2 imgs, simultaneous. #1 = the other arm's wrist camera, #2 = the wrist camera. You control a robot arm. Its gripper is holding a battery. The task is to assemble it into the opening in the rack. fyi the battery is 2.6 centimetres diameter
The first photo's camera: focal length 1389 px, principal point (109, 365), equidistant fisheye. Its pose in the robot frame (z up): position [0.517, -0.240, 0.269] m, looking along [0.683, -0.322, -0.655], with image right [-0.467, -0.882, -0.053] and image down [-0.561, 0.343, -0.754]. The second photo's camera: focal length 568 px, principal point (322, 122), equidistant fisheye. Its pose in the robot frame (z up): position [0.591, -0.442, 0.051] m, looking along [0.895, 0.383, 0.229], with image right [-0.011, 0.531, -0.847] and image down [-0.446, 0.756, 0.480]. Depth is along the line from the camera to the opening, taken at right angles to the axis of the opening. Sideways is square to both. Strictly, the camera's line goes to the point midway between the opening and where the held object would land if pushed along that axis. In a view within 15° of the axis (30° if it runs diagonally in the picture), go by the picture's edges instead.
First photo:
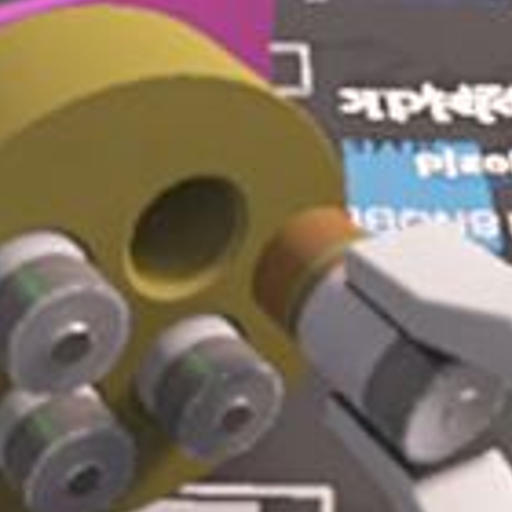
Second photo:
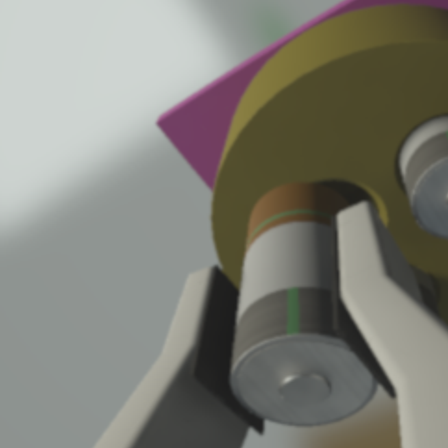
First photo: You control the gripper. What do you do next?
Swing the battery's tail end 3° closer to the camera, pivoting on its leading end. Move the battery 13 mm down in the image and 9 mm closer to the camera. Then push it straight in.
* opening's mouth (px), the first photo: (188, 237)
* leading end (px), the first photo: (302, 261)
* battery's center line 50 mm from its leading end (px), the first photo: (458, 409)
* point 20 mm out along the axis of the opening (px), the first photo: (239, 287)
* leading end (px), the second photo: (302, 227)
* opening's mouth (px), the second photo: (334, 222)
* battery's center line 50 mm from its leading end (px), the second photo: (305, 386)
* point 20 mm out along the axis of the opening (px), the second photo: (336, 268)
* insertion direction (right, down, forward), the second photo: [-0.01, -0.45, 0.90]
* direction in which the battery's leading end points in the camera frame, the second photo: [-0.04, -0.40, 0.91]
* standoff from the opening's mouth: 19 mm
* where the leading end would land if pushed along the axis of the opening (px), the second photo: (304, 184)
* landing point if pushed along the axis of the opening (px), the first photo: (251, 214)
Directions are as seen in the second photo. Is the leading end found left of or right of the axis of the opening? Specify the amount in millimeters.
left, 8 mm
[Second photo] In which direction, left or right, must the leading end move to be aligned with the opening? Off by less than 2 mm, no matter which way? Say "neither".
right
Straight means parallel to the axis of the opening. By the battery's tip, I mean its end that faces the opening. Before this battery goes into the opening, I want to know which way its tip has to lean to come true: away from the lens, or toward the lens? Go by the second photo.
Toward the lens
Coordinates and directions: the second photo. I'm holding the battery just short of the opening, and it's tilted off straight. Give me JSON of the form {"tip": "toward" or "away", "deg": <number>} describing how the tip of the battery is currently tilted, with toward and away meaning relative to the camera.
{"tip": "away", "deg": 3}
